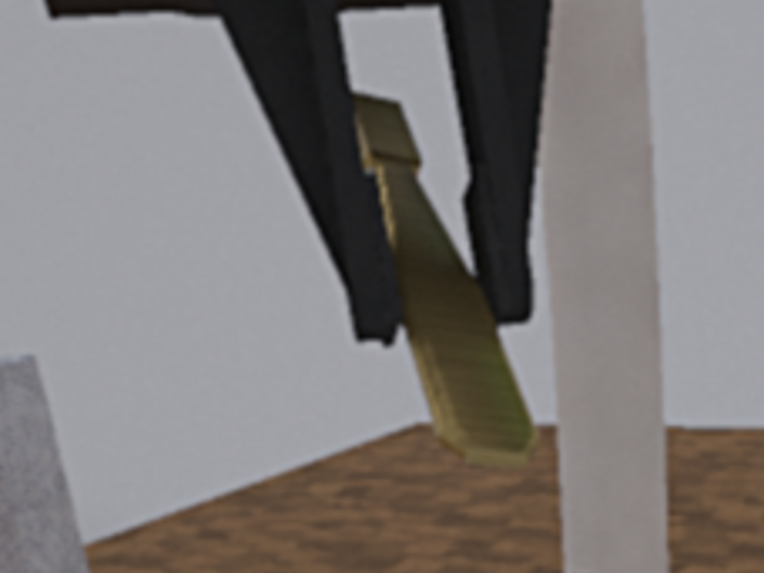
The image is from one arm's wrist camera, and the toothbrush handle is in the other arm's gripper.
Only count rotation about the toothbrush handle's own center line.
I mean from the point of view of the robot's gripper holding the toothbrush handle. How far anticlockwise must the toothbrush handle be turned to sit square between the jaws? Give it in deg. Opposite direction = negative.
-18
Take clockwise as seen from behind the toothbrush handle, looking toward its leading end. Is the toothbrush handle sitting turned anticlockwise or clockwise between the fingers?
Anticlockwise
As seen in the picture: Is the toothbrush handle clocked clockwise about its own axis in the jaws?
Yes
